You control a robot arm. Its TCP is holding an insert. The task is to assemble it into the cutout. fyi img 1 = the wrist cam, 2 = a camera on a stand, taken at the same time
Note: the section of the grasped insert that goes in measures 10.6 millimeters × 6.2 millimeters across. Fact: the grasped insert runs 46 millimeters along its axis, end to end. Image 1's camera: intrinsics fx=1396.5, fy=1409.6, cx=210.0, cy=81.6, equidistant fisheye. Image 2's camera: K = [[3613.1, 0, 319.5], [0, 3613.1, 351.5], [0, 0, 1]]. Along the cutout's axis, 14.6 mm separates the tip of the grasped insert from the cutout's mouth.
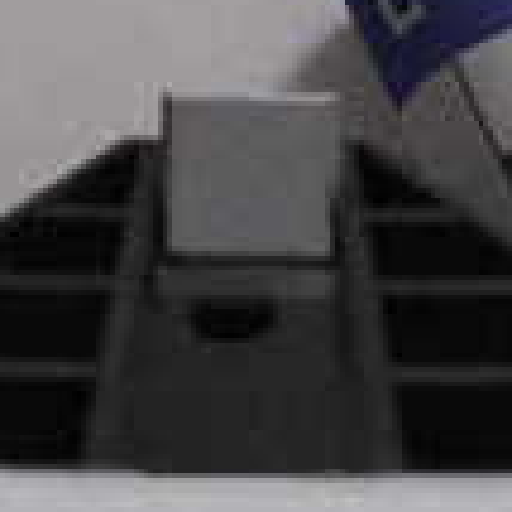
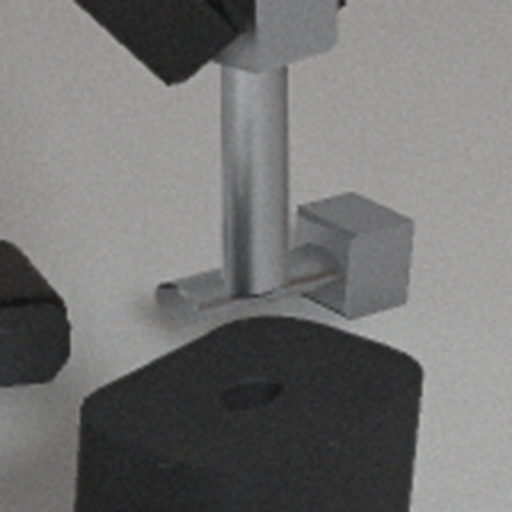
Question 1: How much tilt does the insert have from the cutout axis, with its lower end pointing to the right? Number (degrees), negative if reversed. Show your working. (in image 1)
Lower end at (233, 284)
30 mm back along its center line: (243, 221)
If it were straight, that would be at (235, 191)
The difference has a component of 8.0 px to the right
At about 10.87 px/mm, that's 8.0 / 10.87 = 0.7 mm
Its rear end leans asin(0.7 / 30) = 1° that way, so its lower end points to the left
Final answer: -1

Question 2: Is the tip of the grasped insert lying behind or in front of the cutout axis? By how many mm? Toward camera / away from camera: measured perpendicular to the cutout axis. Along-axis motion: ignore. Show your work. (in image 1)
Image 1: lower end at (233, 284), cutout at (232, 316)
Image 2: lower end at (256, 289), cutout at (249, 393)
Let g be the gap along the axis, d the offset away from image 1's camera, and s the offset to the right in image 1
s ≈ 0.1 mm
In image 1 it looks 3.6 mm out along the axis: 0.26 g + 0.97 d = 3.6
In image 2 it looks 13.3 mm out along the axis: 0.91 g - 0.28 d - 0.31 s = 13.3
Solving: g = 14.6 mm, d = -0.2 mm
Final answer: in front, 0.2 mm

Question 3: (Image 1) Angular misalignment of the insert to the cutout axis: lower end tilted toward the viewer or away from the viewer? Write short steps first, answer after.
Lower end at (233, 284)
30 mm back along its center line: (243, 221)
If it were straight, that would be at (235, 191)
The difference has a component of 29.3 px toward the viewer
At about 10.32 px/mm, that's 29.3 / 10.32 = 2.8 mm
Its rear end leans asin(2.8 / 30) = 5° that way, so its lower end points away from the viewer
Final answer: away

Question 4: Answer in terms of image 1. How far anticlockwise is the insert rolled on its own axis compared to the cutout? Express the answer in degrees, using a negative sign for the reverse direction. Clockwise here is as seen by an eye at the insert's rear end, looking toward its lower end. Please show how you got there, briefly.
Across its lower end, its midline runs from (193, 283) to (273, 284)
Matched to the cutout, that would run from (193, 289) to (273, 278)
So it's rolled about 9° clockwise
Final answer: -9
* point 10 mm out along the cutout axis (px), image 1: (233, 293)
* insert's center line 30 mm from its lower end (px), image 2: (254, 62)
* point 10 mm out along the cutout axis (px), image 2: (255, 322)
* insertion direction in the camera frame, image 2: [-0.08, 0.91, 0.40]
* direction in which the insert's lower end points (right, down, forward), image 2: [0.00, 0.93, 0.36]
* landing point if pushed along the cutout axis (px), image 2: (248, 392)
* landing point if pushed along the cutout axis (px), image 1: (232, 317)

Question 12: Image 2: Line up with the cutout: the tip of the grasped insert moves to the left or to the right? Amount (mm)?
right, 0.2 mm
